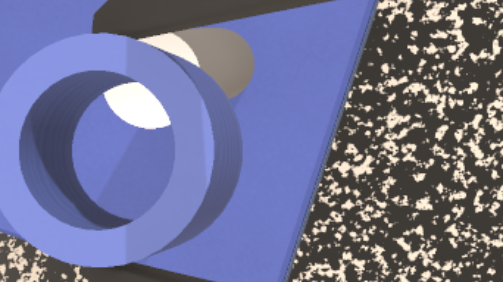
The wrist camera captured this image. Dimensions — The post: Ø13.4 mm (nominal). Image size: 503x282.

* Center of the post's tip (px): (150, 78)
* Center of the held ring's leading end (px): (139, 151)
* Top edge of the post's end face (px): (151, 28)
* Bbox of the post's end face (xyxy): [101, 29, 200, 128]
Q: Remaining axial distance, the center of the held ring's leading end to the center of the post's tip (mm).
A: Hard to tell from nearly end-on: probably 6 to 23 mm. A side view would settle it.
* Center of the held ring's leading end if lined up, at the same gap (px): (133, 82)
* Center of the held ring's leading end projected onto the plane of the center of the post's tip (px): (155, 143)
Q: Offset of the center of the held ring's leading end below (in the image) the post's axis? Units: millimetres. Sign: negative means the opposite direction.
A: 8.6
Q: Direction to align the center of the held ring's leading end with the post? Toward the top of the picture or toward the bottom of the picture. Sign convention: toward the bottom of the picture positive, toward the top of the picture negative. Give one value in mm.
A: -8.6
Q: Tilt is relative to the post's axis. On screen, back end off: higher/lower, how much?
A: Higher, 6°
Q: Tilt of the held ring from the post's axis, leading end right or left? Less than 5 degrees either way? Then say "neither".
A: neither
